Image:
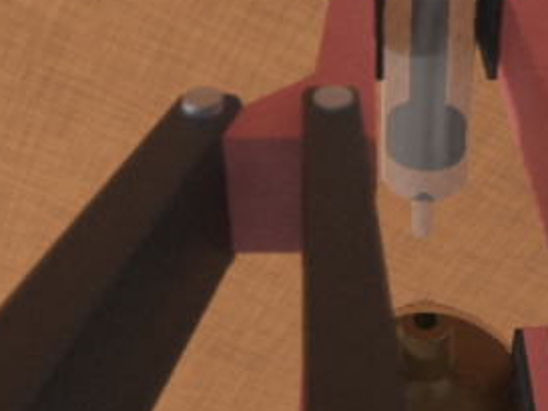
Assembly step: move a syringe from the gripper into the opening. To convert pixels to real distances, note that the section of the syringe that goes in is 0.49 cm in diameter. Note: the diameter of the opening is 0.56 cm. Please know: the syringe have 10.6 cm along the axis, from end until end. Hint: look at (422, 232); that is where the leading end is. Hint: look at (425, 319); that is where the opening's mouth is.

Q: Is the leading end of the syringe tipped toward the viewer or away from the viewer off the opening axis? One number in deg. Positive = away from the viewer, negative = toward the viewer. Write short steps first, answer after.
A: Leading end at (422, 232)
50 mm back along its center line: (430, 17)
If it were straight, that would be at (415, 22)
The difference has a component of 5.6 px away from the viewer
At about 2.73 px/mm, that's 5.6 / 2.73 = 2.1 mm
Its back end leans asin(2.1 / 50) = 2° that way, so its leading end points toward the viewer
=> -2

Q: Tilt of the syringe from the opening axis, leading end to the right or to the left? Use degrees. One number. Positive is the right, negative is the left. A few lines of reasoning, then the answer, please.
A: Leading end at (422, 232)
50 mm back along its center line: (430, 17)
If it were straight, that would be at (415, 22)
The difference has a component of 15.3 px to the right
At about 5.56 px/mm, that's 15.3 / 5.56 = 2.8 mm
Its back end leans asin(2.8 / 50) = 3° that way, so its leading end points to the left
=> -3

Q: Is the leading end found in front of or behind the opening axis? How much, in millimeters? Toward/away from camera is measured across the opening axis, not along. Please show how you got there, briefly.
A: Leading end at (422, 232), opening at (425, 319)
Gap along the axis ≈ 27.6 mm
Pushed straight in, it lands at (425, 324)
Its miss has a component of 5.1 px toward the viewer
Scale that way ≈ 3.71 px/mm
Offset = 5.1 / 3.71 = 1.4 mm
=> in front, 1.4 mm
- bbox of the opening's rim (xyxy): [412, 309, 437, 329]
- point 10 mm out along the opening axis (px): (424, 287)
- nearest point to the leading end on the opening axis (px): (422, 227)
